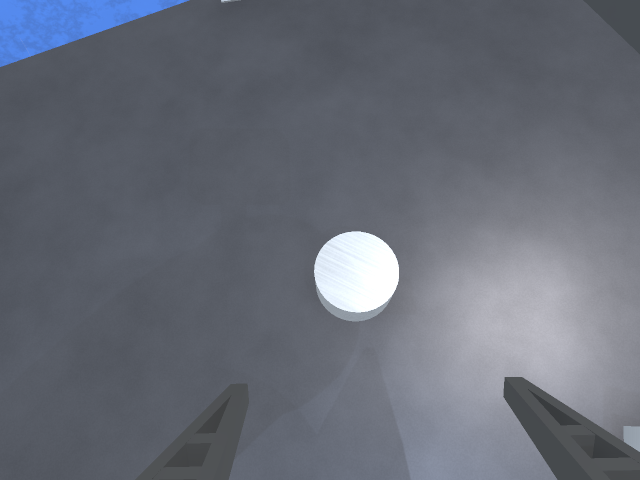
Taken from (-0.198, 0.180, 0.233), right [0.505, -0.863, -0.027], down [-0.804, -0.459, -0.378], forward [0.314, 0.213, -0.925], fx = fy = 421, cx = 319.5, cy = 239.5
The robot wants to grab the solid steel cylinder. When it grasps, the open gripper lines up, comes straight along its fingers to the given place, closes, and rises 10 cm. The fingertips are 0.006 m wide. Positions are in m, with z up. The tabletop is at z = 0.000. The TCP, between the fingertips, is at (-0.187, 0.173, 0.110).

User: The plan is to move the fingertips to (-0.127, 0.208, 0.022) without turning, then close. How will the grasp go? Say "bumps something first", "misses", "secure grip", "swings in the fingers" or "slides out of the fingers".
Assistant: secure grip

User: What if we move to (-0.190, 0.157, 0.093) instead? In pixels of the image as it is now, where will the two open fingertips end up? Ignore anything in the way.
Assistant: (298, 432) and (532, 426)

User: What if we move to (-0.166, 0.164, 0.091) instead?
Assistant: (317, 349) and (532, 343)

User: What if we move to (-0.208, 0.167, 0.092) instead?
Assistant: (237, 468) and (473, 463)
